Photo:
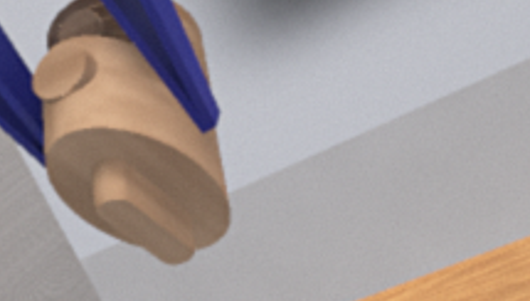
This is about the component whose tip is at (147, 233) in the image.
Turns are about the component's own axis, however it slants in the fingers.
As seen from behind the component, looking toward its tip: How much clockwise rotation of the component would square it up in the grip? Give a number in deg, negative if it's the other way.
+3
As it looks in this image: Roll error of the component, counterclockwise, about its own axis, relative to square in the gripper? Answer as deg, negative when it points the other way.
-3
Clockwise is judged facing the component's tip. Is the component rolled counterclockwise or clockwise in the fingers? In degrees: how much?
Clockwise, 3 degrees
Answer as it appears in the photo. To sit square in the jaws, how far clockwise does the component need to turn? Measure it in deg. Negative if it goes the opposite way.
-3
